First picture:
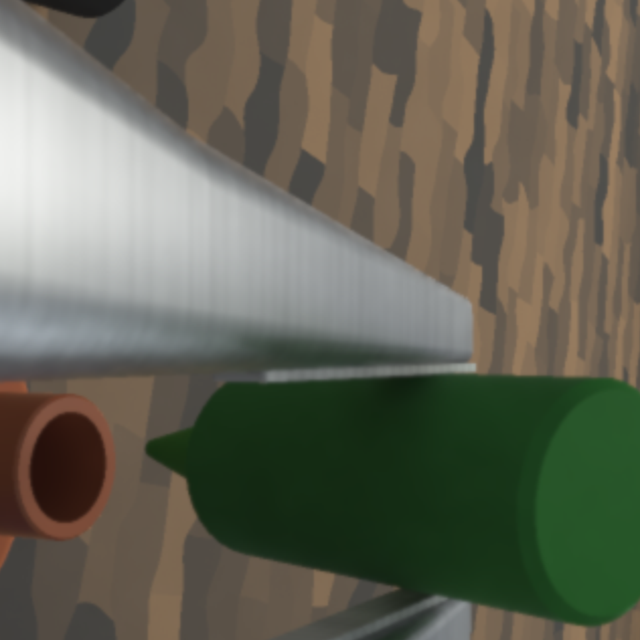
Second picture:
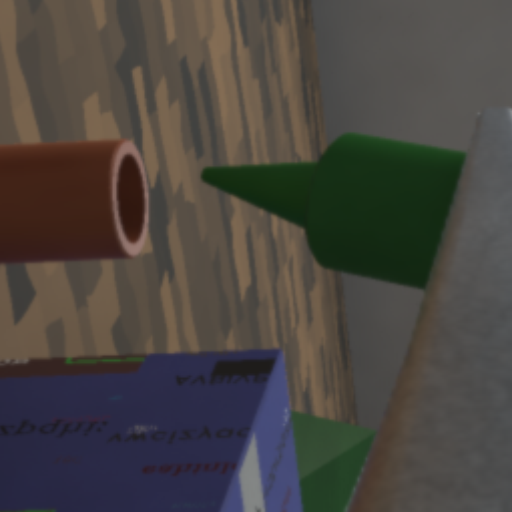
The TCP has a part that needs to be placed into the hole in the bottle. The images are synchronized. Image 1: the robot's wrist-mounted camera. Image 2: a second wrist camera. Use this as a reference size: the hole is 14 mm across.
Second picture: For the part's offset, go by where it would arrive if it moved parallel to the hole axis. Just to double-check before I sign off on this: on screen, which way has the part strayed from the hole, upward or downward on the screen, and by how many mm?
Upward, 3.2 mm
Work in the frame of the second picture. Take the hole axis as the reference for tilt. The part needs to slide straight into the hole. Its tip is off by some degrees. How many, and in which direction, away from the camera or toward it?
18.1 degrees, away from the camera.
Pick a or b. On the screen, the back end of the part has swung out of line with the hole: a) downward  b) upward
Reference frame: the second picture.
a
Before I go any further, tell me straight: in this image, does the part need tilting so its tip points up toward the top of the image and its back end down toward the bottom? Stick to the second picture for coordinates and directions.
No
